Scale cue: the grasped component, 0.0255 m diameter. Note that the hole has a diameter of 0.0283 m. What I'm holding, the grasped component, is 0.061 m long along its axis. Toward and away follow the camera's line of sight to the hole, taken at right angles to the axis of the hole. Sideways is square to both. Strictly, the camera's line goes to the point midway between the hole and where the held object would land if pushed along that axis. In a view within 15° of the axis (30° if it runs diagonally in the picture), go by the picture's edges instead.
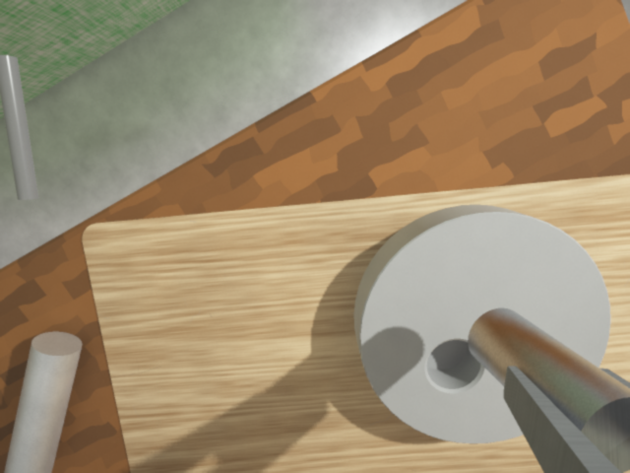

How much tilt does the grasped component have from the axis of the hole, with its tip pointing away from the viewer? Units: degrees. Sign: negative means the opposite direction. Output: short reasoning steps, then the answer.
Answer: If it were straight, the grasped component would be seen about 34° from end-on
It's seen about 41° from end-on
Its rear end leans 41 - 34 = 7° away from the viewer, so its tip points toward the viewer
=> -7
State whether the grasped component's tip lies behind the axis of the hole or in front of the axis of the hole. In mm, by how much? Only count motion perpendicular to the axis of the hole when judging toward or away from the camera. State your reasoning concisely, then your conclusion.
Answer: Tip at (496,336), hole at (454,366)
Gap along the axis ≈ 37.1 mm
Pushed straight in, it lands at (464,303)
Its miss has a component of 45.7 px toward the viewer
Scale that way ≈ 1.8 px/mm
Offset = 45.7 / 1.8 = 25.4 mm
=> In front, 25.4 mm
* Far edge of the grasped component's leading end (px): (511,356)
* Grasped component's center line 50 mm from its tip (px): (590,413)
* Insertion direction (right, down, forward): [0.01, -0.22, 0.98]
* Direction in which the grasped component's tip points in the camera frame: [-0.13, -0.24, 0.96]
